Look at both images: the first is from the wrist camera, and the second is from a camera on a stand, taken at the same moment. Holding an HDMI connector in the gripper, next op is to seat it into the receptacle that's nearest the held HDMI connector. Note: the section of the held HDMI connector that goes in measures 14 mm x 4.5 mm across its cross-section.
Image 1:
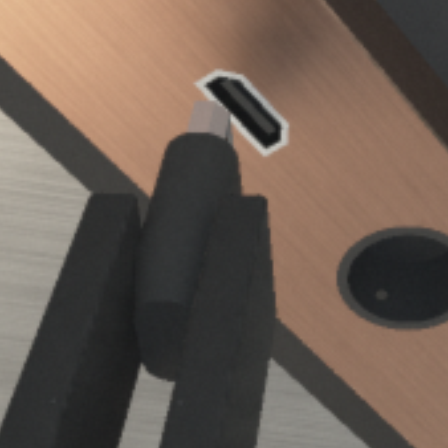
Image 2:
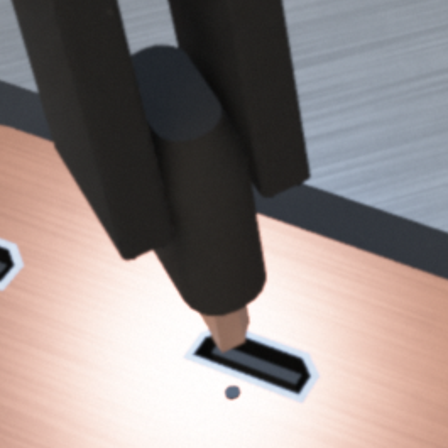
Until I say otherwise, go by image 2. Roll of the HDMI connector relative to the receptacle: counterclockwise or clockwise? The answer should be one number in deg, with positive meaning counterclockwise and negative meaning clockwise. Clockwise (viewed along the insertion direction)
-34
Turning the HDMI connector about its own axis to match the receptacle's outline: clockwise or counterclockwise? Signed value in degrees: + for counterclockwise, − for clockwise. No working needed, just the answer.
34
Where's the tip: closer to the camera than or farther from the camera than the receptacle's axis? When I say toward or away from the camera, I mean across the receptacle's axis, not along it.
farther
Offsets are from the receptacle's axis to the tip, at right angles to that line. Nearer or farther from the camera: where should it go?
nearer
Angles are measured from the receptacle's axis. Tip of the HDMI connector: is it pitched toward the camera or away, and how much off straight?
Away, 3°
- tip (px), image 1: [217, 139]
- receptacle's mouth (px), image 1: [247, 110]
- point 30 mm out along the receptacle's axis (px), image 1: [221, 254]
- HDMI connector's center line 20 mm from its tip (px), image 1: [192, 244]
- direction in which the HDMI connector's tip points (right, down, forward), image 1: [0.01, -0.59, 0.81]
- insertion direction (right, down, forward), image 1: [-0.01, -0.56, 0.83]
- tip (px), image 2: [214, 301]
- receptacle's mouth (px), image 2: [255, 359]
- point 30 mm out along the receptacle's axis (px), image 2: [227, 187]
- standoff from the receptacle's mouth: 10.1 mm
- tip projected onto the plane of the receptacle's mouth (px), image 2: [223, 355]
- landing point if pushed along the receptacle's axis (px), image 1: [226, 96]
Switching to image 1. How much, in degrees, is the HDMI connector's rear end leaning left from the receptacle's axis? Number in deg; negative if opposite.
1
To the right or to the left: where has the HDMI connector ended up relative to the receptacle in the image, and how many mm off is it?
To the left, 3.4 mm
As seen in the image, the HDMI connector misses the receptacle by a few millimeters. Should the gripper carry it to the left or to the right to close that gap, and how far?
To the right, 3.4 mm
